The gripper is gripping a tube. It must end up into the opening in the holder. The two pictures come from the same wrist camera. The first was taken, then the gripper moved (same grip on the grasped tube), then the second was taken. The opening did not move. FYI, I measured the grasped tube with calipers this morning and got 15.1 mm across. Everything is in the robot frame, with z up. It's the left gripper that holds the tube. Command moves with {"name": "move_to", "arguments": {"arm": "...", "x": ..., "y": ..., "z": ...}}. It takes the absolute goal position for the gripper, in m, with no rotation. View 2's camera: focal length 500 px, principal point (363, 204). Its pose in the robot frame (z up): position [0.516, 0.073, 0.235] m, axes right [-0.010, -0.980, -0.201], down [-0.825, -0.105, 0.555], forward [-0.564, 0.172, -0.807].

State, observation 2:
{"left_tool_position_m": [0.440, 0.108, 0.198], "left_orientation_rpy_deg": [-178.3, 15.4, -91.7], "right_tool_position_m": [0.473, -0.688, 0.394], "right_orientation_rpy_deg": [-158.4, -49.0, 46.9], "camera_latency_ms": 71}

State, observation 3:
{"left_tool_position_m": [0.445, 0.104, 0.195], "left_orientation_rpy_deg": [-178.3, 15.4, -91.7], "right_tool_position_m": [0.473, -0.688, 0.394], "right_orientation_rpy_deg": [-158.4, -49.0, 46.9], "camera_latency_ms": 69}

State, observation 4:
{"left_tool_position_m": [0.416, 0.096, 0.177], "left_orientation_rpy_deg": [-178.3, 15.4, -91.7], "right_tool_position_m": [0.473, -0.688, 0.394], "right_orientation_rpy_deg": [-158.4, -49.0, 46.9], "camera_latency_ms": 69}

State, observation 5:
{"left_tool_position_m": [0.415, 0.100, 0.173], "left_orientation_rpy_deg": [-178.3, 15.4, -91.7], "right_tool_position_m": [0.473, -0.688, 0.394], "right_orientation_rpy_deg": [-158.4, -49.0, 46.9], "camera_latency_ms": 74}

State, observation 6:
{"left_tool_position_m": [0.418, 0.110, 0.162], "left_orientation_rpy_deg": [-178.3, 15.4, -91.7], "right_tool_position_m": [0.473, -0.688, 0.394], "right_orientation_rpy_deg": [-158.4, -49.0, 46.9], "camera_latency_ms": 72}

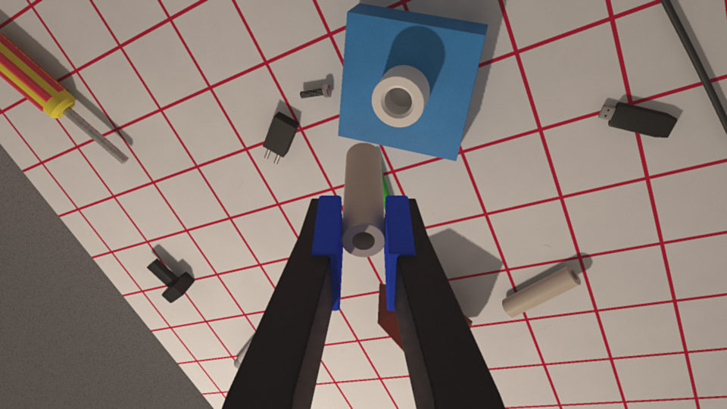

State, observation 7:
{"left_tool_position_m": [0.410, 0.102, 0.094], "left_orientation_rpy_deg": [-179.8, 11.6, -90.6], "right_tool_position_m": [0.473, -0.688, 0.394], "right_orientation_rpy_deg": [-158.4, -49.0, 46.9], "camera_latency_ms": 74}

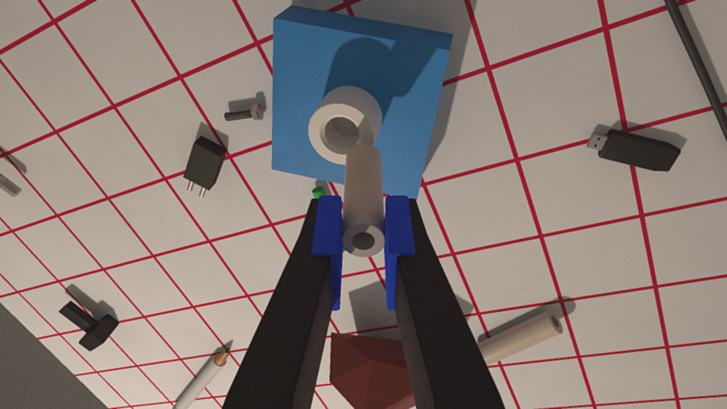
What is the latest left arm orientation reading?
[-179.8, 11.6, -90.6]
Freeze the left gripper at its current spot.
{"name": "move_to", "arguments": {"arm": "left", "x": 0.410, "y": 0.102, "z": 0.094}}
